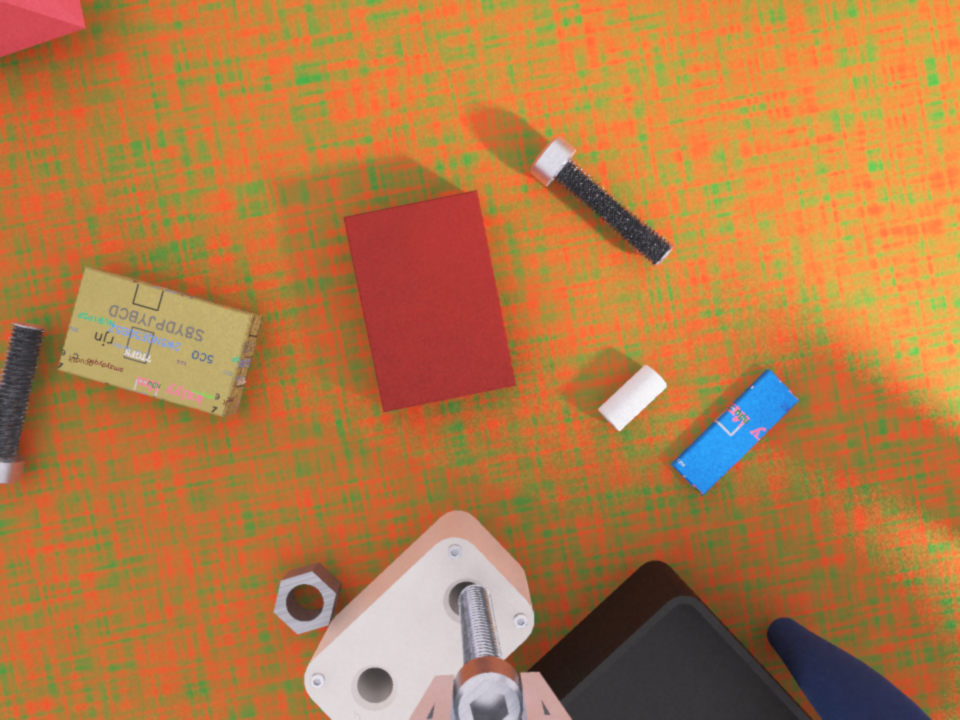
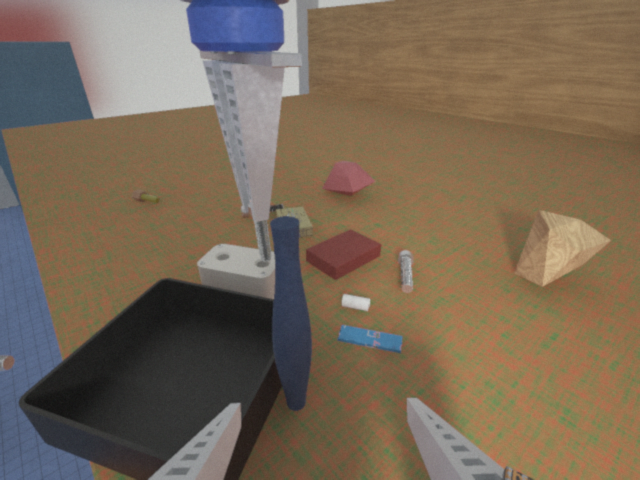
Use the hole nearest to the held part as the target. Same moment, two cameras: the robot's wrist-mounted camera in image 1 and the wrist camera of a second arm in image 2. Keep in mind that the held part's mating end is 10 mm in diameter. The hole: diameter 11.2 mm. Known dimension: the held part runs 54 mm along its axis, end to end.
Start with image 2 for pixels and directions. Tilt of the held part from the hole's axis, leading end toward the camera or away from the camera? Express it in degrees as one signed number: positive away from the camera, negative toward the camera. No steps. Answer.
5
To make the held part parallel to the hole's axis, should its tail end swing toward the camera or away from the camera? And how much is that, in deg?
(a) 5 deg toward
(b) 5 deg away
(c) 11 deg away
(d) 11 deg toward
b
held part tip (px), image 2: (266, 258)
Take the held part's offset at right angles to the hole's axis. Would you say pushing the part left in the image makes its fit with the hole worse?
No
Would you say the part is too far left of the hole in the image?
No
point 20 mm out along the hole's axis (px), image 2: (260, 242)
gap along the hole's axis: 5.3 mm
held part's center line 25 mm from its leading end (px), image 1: (480, 641)
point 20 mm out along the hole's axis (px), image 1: (465, 629)
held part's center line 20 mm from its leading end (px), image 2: (263, 239)
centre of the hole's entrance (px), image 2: (262, 262)
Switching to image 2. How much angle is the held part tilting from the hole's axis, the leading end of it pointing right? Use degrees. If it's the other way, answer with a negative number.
2
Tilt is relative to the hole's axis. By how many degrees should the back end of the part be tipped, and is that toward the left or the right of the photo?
2°, toward the right.
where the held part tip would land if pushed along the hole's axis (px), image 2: (266, 263)
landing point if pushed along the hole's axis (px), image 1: (475, 593)
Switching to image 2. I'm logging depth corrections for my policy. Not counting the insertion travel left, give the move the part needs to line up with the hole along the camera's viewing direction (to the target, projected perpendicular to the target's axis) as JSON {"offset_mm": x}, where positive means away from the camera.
{"offset_mm": 1.6}
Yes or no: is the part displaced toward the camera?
Yes
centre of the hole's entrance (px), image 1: (466, 601)
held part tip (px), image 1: (474, 599)
